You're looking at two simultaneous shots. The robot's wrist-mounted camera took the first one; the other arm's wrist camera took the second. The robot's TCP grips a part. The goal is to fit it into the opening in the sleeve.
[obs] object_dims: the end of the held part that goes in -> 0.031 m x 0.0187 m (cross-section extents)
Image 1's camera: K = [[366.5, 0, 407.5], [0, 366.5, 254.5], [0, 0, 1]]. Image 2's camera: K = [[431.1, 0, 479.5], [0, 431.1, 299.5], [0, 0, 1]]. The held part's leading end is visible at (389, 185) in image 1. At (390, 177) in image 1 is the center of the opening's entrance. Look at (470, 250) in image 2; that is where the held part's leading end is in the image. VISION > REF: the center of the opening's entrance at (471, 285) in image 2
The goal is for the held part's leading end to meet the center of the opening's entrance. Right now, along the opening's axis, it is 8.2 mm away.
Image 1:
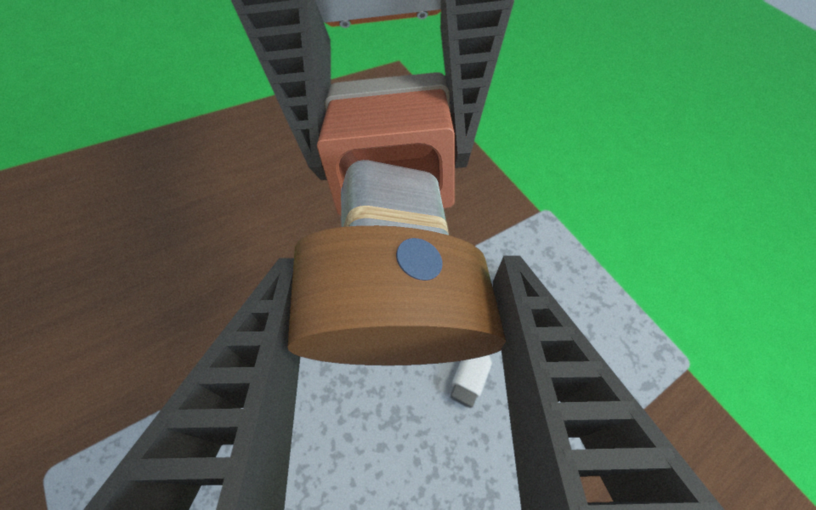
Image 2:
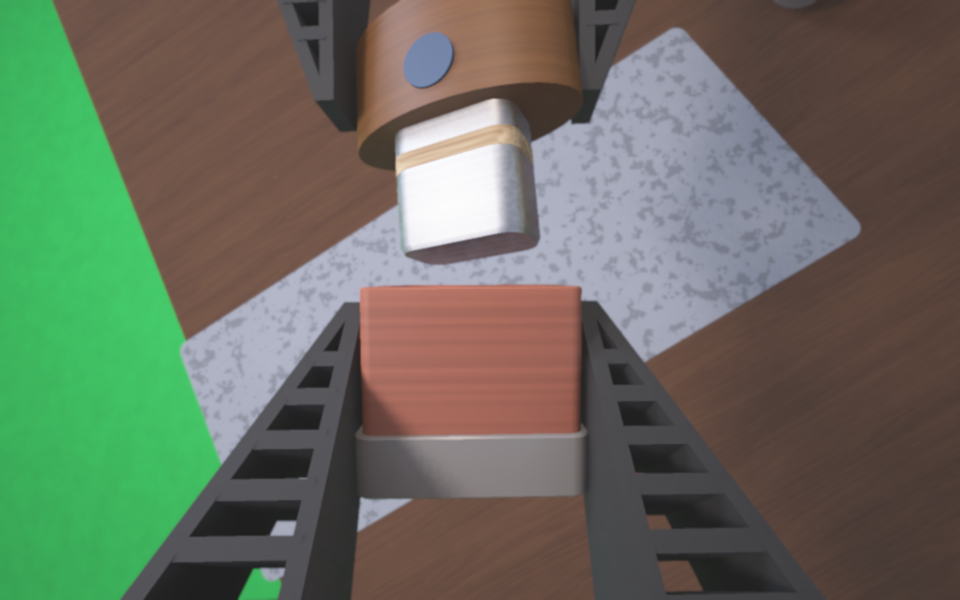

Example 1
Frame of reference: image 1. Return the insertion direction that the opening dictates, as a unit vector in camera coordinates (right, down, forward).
[-0.02, -0.73, 0.68]
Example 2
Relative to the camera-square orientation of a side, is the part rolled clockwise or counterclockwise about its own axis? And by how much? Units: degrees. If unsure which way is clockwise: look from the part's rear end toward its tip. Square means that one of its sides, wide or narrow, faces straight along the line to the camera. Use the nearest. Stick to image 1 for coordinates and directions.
22.0° clockwise
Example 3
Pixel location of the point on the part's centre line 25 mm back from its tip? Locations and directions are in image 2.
(463, 149)
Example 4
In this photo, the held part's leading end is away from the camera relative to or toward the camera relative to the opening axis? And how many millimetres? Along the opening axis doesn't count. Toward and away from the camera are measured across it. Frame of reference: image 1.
3 mm toward
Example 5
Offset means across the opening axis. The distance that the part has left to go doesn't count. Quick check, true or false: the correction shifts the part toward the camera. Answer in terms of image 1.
False
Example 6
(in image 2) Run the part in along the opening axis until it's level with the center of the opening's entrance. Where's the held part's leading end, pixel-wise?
(471, 285)
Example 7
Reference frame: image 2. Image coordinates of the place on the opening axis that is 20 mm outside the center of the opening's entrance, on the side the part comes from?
(470, 201)
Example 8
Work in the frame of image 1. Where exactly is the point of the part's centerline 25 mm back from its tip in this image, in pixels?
(395, 246)
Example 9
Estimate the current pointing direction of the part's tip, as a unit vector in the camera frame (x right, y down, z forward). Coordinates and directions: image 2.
[0.07, 0.99, -0.14]
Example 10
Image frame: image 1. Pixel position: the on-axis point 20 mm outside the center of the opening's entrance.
(389, 213)
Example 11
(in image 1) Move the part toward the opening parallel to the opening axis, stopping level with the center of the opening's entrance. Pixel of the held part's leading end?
(389, 171)
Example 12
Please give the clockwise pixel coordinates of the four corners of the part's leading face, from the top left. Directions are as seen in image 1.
(352, 157), (439, 174), (419, 208), (340, 195)
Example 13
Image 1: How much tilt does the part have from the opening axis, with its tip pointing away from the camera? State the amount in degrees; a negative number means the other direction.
-10.4
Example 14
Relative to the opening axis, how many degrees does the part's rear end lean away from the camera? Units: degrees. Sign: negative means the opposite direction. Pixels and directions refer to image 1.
10.4
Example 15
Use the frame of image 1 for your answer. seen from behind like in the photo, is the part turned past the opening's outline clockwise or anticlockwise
clockwise
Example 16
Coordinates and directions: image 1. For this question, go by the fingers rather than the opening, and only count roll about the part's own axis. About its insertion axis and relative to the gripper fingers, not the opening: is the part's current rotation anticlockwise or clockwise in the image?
clockwise
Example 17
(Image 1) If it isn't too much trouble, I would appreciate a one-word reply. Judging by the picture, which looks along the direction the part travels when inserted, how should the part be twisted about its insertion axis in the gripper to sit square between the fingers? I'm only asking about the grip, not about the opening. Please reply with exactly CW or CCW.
CCW
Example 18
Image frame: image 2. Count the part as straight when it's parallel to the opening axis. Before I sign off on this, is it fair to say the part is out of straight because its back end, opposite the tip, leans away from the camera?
Yes
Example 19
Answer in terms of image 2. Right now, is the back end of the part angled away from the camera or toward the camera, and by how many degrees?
Away from the camera, 11.1 degrees
